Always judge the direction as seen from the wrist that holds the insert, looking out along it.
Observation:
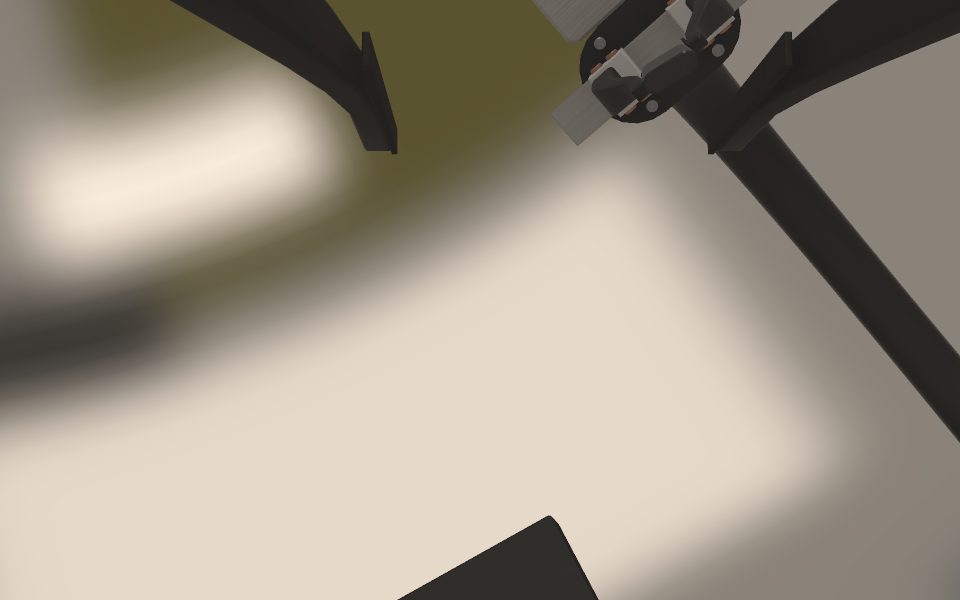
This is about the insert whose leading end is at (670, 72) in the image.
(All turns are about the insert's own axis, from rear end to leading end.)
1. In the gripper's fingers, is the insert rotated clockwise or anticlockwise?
anticlockwise
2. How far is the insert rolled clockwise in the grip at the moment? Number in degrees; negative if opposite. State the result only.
-9
